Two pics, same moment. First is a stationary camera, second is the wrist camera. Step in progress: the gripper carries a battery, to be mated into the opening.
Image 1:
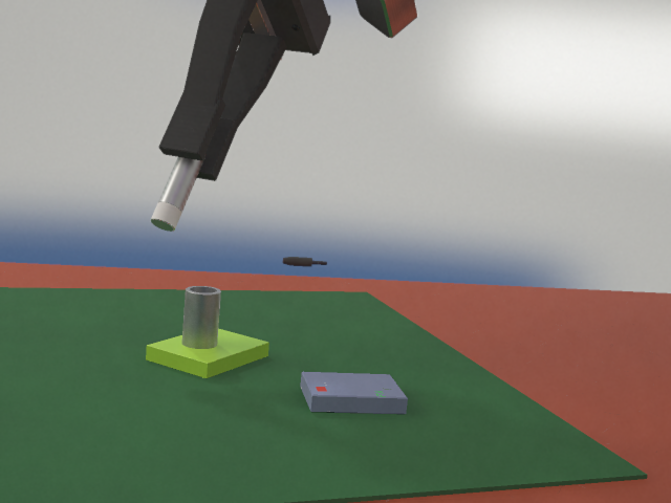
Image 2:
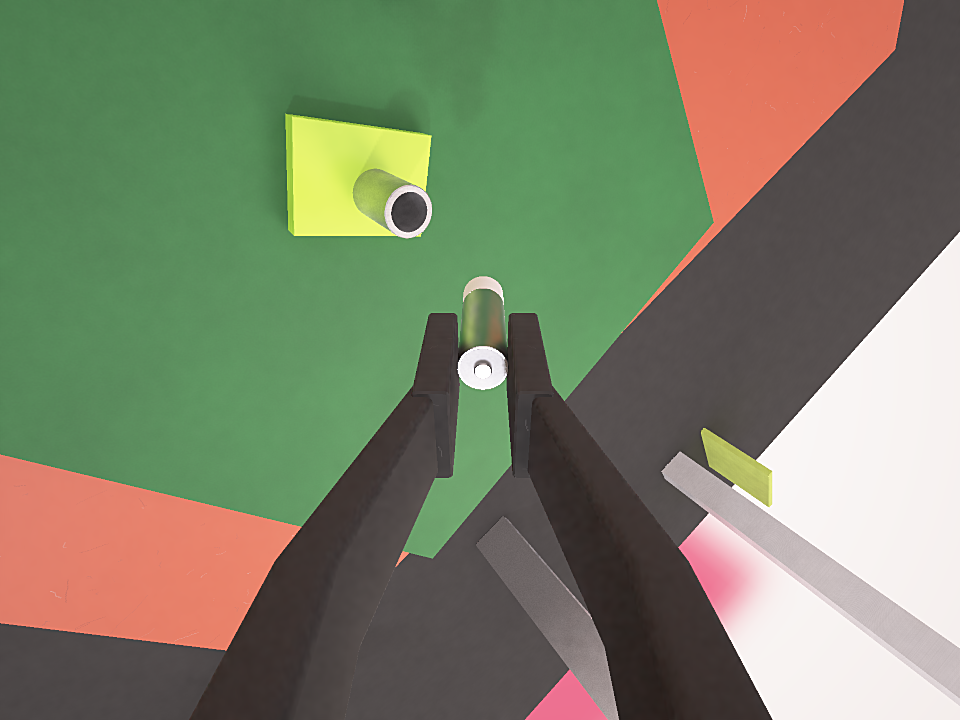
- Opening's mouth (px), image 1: (203, 289)
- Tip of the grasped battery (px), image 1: (162, 225)
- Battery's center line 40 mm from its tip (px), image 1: (188, 164)
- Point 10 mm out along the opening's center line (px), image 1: (204, 272)
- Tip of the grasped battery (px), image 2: (483, 294)
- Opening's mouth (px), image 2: (409, 212)
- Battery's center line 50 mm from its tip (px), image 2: (482, 369)
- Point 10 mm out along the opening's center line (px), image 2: (422, 219)
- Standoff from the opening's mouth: 34.7 mm
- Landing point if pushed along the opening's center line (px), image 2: (436, 263)
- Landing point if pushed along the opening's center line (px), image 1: (158, 286)
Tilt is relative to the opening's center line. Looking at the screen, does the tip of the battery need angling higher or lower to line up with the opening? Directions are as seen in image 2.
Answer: Lower
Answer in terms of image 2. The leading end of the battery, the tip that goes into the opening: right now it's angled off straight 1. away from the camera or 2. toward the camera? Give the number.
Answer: 1
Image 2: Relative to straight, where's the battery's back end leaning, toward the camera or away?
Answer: It's leaning toward the camera.
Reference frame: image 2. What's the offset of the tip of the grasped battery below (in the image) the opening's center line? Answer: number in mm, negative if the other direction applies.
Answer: 11.6
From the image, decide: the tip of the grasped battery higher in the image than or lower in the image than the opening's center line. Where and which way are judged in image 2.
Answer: Lower
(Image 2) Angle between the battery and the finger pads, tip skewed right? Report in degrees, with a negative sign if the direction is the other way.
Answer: 0.0
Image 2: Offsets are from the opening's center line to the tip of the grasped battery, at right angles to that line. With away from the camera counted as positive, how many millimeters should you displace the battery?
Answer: -21.9 mm
